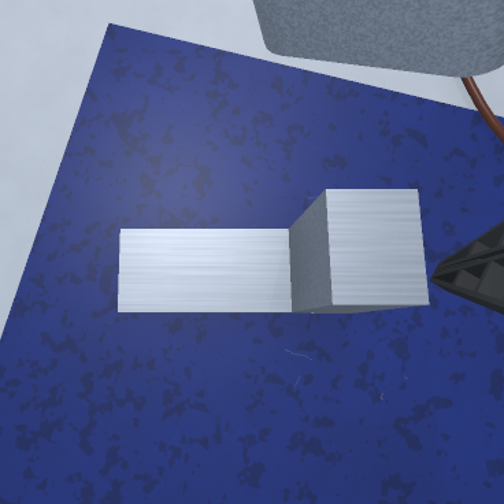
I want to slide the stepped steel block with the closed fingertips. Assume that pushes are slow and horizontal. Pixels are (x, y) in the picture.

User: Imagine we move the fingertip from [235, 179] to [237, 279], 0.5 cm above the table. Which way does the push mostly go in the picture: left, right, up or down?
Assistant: down

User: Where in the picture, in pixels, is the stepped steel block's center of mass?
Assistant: [298, 264]

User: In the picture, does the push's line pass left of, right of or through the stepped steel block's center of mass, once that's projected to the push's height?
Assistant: Left of it

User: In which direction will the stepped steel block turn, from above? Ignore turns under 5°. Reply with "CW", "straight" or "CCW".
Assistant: CCW
